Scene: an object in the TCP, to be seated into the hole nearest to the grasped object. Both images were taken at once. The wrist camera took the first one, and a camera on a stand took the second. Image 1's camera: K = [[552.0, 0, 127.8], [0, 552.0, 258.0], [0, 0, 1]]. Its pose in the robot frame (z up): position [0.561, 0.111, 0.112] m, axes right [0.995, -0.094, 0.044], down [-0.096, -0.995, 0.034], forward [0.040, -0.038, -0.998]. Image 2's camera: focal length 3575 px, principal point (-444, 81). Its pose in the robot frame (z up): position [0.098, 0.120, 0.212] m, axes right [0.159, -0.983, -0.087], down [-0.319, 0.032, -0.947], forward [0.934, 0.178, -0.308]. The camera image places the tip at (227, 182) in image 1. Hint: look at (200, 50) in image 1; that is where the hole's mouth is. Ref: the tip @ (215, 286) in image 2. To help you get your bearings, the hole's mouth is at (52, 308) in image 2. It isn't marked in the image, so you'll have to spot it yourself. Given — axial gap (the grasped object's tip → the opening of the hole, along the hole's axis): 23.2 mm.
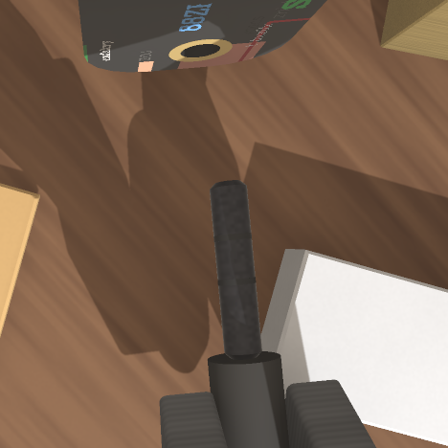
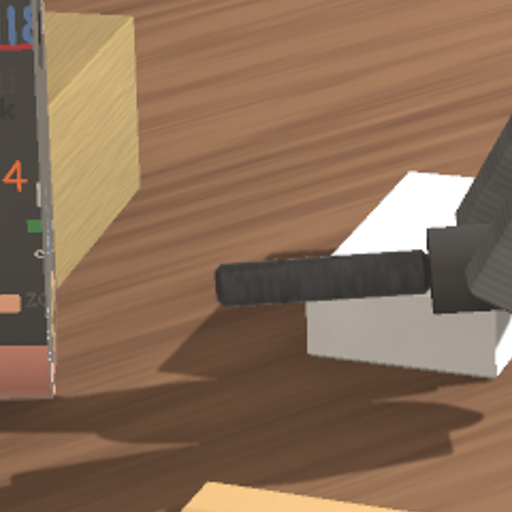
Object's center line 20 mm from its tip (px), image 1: (238, 298)
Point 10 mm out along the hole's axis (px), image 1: (205, 108)
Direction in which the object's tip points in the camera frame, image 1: [-0.09, -1.00, 0.02]
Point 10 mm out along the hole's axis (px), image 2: (122, 307)
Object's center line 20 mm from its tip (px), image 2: (358, 276)
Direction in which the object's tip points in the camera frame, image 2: [-0.98, 0.08, 0.20]
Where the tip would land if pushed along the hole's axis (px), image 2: (52, 289)
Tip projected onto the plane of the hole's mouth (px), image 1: (215, 45)

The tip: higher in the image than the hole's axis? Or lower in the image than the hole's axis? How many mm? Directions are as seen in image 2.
Higher, 2.8 mm

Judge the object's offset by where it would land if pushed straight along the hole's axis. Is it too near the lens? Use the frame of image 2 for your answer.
No

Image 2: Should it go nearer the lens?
Yes

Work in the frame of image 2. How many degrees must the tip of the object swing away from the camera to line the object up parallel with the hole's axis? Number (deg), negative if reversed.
-1.6

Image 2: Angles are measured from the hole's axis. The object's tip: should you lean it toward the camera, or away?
toward

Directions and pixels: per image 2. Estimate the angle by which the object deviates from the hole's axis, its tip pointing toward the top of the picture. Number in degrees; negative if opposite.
-2.7

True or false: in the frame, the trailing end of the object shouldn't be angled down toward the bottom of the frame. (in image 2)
False

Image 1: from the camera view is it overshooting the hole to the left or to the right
to the right

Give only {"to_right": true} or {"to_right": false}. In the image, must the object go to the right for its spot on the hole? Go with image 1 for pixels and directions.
{"to_right": false}
